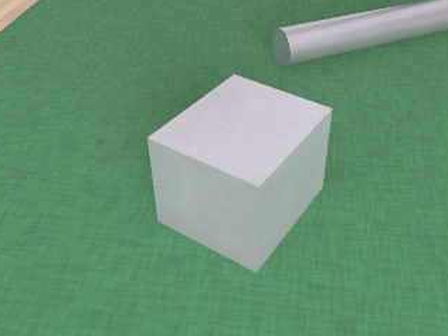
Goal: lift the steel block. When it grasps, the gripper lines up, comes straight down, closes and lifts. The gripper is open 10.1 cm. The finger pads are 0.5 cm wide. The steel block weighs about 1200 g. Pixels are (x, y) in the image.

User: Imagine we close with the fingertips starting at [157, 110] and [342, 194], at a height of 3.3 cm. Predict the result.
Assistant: It's held firmly, and lifts cleanly.
